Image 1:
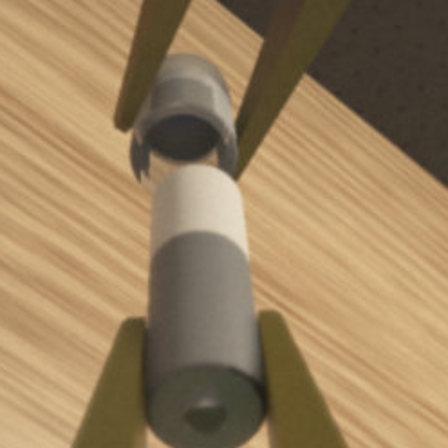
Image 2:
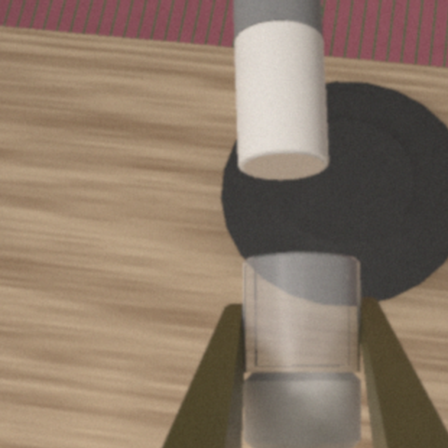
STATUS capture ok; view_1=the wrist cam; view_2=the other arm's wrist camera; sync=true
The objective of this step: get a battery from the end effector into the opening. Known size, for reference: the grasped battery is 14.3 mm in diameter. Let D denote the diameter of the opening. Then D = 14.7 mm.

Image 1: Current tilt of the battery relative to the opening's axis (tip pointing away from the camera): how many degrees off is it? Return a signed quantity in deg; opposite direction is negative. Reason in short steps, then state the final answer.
Tip at (196, 206)
50 mm back along its center line: (205, 412)
If it were straight, that would be at (203, 393)
The difference has a component of 19.5 px away from the camera
At about 7.0 px/mm, that's 19.5 / 7.0 = 2.8 mm
Its tail end leans asin(2.8 / 50) = 3° that way, so its tip points toward the camera
Final answer: -3
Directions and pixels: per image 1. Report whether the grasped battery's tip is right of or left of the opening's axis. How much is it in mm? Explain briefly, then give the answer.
Tip at (196, 206), opening at (183, 156)
Gap along the axis ≈ 15.2 mm
Pushed straight in, it lands at (195, 167)
Its miss has a component of 11.5 px right
Scale that way ≈ 5.9 px/mm
Offset = 11.5 / 5.9 = 1.9 mm
Final answer: Right, 1.9 mm
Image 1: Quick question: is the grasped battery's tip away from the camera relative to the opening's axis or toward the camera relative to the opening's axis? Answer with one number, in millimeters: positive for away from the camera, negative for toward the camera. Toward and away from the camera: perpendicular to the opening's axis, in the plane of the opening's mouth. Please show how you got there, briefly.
Image 1: tip at (196, 206), opening at (183, 156)
Image 2: tip at (283, 166), opening at (301, 261)
Let g be the gap along the axis, d the offset away from image 1's camera, and s the offset to the right in image 1
s ≈ 1.9 mm
In image 1 it looks 7.5 mm out along the axis: 0.37 g + 0.93 d - 0.02 s = 7.5
In image 2 it looks 14.9 mm out along the axis: 0.99 g - 0.13 d + 0.08 s = 14.9
Solving: g = 15.2 mm, d = 2.1 mm
Final answer: 2.1
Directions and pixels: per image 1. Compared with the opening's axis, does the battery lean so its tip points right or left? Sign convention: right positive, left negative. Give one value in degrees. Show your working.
Tip at (196, 206)
50 mm back along its center line: (205, 412)
If it were straight, that would be at (203, 393)
The difference has a component of 1.9 px right
At about 8.73 px/mm, that's 1.9 / 8.73 = 0.2 mm
Its tail end leans asin(0.2 / 50) = 0° that way
Final answer: 0
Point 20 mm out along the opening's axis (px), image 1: (184, 207)
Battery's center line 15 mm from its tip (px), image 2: (280, 75)
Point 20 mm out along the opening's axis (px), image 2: (300, 135)
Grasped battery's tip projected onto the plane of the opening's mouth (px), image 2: (284, 262)
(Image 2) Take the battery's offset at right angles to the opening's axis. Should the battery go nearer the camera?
Yes
